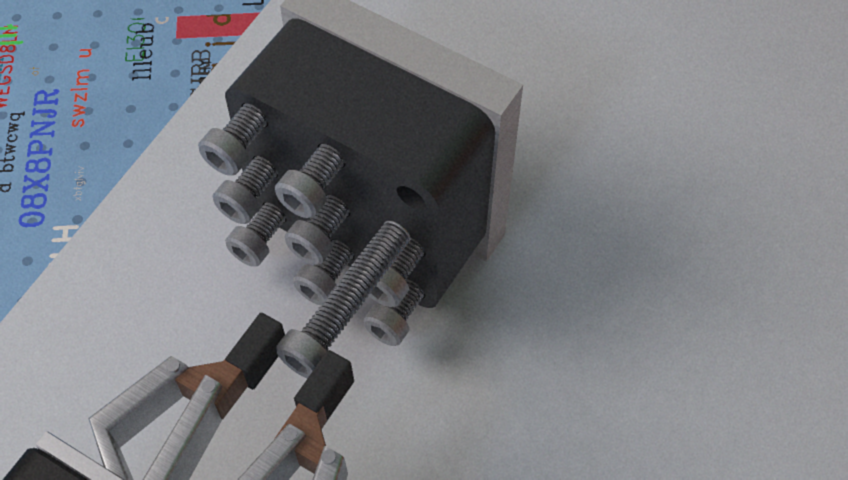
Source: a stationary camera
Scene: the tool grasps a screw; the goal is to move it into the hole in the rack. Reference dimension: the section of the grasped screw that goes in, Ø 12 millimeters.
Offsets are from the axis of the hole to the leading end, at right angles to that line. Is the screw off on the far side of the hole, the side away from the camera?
Yes
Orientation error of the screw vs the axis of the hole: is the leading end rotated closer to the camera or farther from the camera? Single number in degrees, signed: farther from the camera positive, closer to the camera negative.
0
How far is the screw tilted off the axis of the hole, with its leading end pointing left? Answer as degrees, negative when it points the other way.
-1
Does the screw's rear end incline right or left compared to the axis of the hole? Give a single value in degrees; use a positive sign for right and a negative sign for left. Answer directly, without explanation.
-1
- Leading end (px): (397, 231)
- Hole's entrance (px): (411, 198)
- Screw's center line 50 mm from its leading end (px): (319, 333)
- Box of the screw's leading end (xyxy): [385, 220, 410, 241]
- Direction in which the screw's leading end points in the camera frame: [0.54, -0.72, 0.43]
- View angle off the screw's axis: 65°
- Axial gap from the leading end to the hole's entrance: 13.6 mm
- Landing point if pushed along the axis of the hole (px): (417, 204)
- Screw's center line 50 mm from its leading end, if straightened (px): (321, 334)
